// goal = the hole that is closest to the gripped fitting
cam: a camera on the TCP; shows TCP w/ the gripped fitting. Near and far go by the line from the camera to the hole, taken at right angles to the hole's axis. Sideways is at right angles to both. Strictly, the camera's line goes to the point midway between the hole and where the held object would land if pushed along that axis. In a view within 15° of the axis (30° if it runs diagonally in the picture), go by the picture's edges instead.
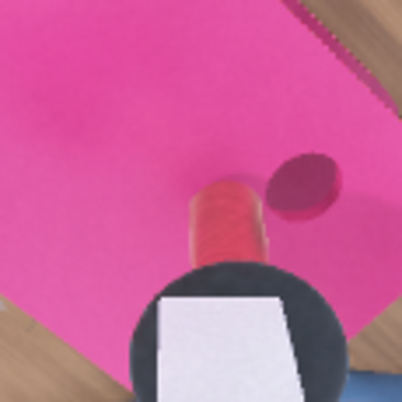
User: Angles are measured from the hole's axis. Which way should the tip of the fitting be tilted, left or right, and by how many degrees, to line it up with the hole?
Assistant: Left, 13 degrees
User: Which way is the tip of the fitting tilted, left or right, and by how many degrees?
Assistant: Right, 13 degrees
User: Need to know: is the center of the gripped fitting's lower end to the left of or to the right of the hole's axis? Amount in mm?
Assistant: Left, 9 mm
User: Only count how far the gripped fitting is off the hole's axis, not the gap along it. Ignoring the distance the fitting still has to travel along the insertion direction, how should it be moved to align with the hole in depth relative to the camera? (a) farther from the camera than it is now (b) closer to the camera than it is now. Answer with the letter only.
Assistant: a
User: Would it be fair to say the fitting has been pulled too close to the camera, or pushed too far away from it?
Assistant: pulled
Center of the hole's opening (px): (304, 187)
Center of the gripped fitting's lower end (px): (225, 209)
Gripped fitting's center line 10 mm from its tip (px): (230, 267)
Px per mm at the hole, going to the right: 9.1
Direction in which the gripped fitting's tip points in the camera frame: [0.00, -0.45, 0.89]
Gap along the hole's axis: 3 mm
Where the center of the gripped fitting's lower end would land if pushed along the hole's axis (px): (217, 194)
